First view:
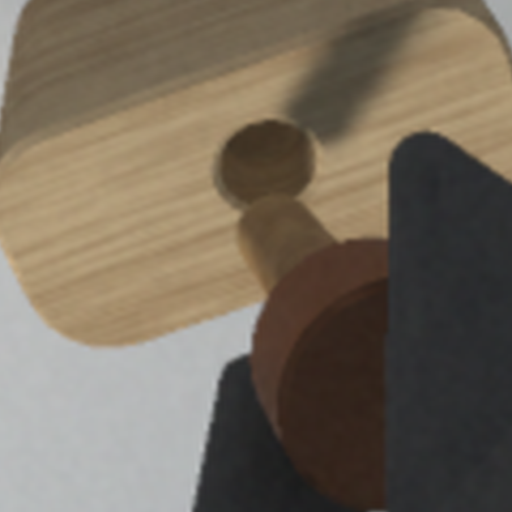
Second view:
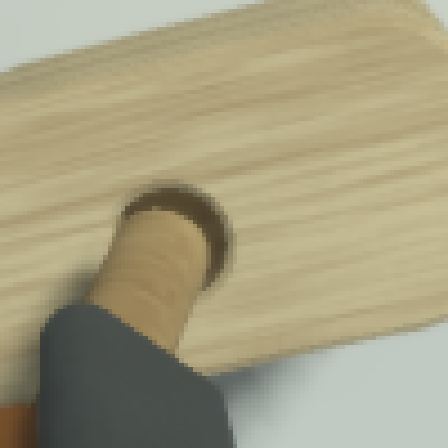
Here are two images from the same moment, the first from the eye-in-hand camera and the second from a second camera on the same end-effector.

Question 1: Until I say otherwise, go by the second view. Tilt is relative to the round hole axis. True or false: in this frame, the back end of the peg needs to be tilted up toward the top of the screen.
True
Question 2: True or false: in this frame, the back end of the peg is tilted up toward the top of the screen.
False
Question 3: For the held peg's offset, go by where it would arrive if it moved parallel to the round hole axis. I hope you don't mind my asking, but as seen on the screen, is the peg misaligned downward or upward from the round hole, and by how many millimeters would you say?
Upward, 2 mm
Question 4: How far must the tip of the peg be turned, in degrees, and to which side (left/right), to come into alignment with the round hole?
6 degrees, left
